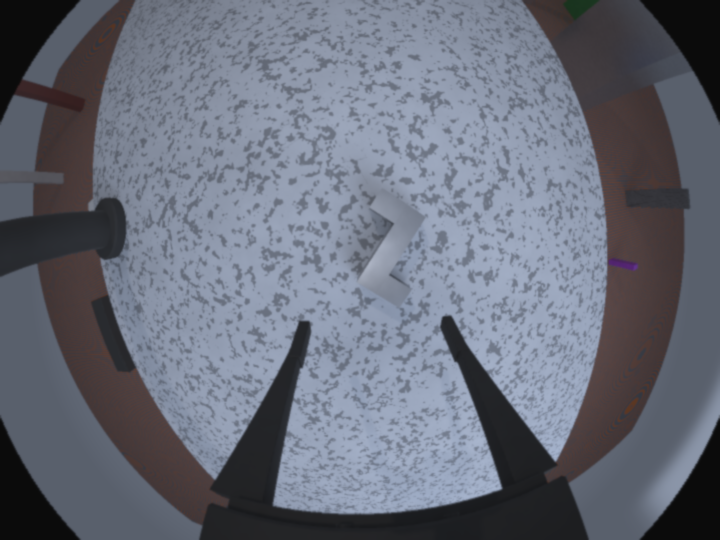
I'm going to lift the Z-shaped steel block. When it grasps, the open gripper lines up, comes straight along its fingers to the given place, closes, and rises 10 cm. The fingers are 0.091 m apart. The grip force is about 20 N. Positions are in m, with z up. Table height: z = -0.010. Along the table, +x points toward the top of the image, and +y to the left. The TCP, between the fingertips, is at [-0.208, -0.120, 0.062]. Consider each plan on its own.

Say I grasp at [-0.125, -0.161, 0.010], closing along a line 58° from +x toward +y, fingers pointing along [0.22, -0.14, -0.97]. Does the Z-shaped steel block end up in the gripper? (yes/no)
no

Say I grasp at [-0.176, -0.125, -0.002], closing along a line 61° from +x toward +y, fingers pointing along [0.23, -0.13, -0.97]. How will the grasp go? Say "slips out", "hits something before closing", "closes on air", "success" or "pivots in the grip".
success

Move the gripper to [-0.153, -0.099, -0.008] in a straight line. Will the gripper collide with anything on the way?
Yes

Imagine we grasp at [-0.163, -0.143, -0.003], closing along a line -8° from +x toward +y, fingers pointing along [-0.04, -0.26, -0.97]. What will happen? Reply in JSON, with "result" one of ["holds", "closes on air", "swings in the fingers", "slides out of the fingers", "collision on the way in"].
{"result": "collision on the way in"}

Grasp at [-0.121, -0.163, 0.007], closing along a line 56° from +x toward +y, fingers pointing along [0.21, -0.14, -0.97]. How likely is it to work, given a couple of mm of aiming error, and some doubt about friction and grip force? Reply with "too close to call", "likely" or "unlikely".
unlikely

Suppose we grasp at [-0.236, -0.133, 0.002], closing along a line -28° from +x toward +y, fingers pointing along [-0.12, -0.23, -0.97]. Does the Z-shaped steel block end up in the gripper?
No.

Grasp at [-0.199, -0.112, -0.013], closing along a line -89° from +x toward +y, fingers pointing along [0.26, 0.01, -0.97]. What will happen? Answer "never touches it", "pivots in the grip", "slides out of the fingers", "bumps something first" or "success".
bumps something first

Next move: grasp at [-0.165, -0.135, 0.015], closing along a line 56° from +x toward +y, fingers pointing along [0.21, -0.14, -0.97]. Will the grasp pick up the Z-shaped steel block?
No.

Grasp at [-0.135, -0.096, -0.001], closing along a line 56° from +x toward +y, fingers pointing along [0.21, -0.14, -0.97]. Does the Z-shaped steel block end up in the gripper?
No.
